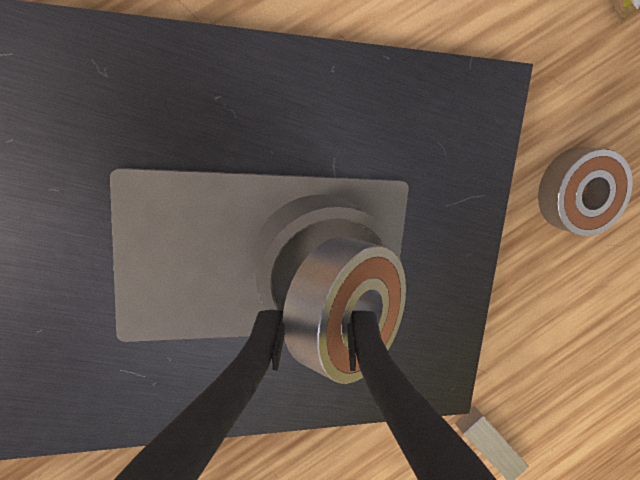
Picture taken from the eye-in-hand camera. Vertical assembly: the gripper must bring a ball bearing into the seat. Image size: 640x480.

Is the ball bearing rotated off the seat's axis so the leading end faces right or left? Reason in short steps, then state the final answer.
Leading end at (332, 301)
10 mm back along its center line: (356, 311)
If it were straight, that would be at (340, 314)
The difference has a component of 17.0 px right
At about 3.13 px/mm, that's 17.0 / 3.13 = 5.4 mm
Its rear end leans asin(5.4 / 10) = 33° that way, so its leading end points left
So: Left
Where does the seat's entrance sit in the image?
(332, 279)
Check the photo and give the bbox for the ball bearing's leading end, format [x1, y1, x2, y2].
[282, 236, 372, 366]
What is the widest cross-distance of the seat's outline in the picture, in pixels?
121 px
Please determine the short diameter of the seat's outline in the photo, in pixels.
109 px
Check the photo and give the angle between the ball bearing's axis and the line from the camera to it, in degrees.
53 degrees
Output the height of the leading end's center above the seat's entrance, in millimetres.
17.1 mm
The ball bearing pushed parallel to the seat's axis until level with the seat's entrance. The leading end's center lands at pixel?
(319, 283)
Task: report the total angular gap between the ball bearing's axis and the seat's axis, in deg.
33 degrees
